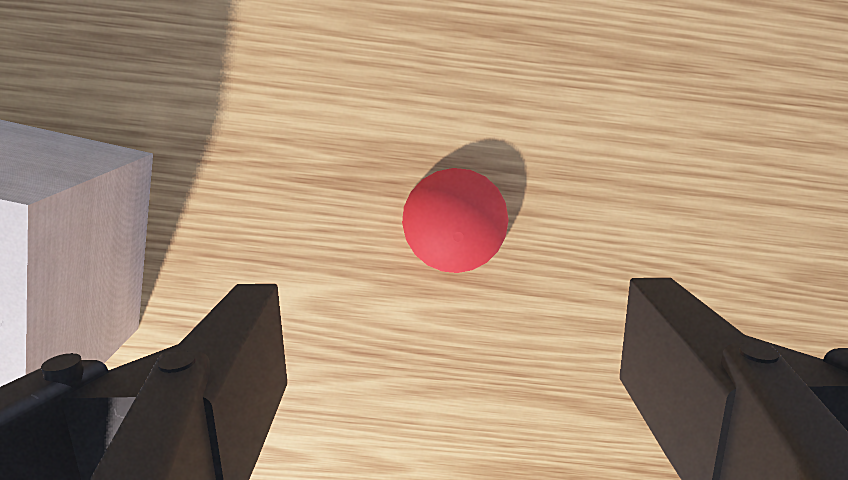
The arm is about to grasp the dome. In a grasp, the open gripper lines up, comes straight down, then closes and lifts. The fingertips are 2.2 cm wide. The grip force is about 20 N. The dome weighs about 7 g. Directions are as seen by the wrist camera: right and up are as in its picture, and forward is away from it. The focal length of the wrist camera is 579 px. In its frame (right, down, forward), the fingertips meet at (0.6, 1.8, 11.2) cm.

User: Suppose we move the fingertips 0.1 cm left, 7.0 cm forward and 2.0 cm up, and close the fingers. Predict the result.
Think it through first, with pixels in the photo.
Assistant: Open fingertips: (334, 236) and (545, 233)
Their height above the table: 1.4 cm
Way in: clear.
The fingers overlap it by 0.4 cm from their tips.
They meet a corner or a slope.
That's too steep for friction to hold.
Answer: It slips out of the fingers as they lift.

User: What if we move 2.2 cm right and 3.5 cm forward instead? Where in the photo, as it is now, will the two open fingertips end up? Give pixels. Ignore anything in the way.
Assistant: (404, 313) and (664, 308)

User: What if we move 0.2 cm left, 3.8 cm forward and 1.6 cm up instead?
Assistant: (310, 251) and (565, 247)

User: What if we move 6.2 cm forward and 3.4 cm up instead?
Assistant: (333, 186) and (553, 183)

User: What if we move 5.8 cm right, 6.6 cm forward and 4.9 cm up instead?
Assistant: (523, 140) and (738, 137)

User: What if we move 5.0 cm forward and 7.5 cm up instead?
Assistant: (326, 37) and (562, 33)

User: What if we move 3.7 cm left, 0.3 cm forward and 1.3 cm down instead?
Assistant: (100, 399) and (433, 394)
